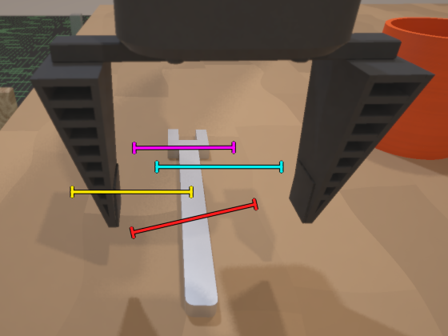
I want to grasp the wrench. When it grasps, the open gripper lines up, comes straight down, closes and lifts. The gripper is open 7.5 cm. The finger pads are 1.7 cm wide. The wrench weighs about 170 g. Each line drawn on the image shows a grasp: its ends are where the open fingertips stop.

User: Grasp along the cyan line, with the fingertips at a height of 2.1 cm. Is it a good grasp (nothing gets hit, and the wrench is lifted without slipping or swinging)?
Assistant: No.
